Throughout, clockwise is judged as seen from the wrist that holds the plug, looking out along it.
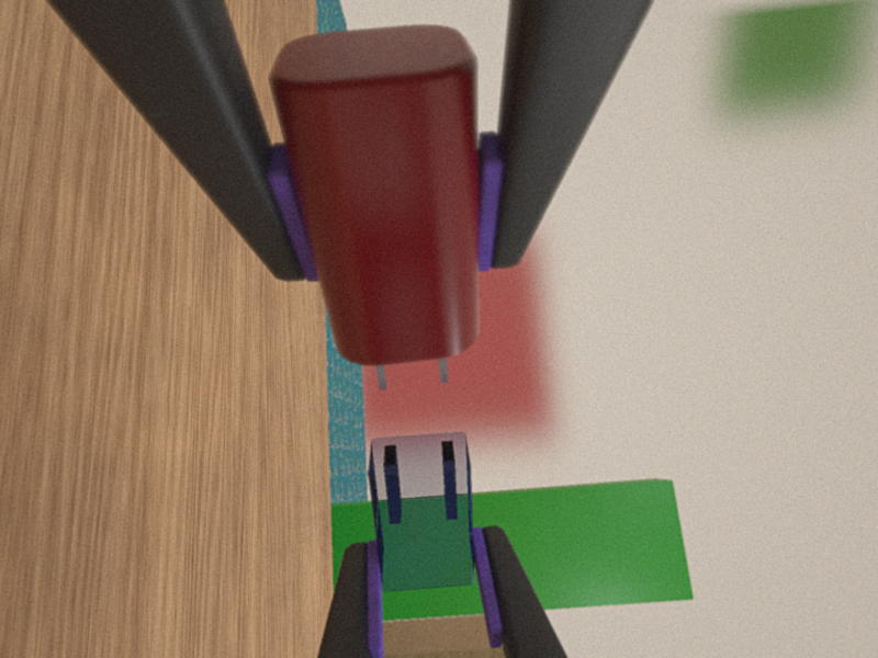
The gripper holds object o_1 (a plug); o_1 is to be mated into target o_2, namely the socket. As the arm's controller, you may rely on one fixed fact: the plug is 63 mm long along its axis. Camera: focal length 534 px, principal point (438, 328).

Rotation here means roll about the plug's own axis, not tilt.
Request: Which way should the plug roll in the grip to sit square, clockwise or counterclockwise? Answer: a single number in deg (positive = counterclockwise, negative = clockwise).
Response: -3
